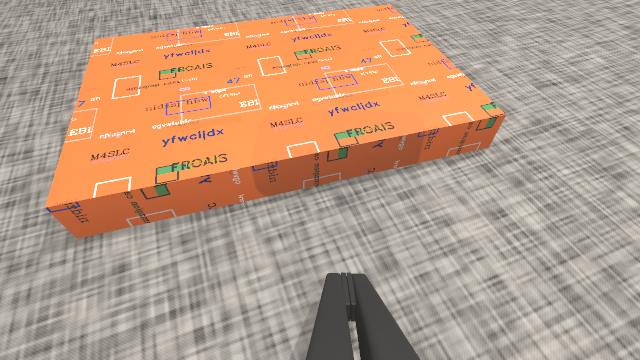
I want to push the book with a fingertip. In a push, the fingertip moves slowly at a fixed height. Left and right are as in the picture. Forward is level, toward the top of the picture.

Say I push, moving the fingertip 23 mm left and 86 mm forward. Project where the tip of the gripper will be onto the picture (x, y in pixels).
(293, 126)

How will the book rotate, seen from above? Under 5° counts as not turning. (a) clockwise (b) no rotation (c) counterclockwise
b
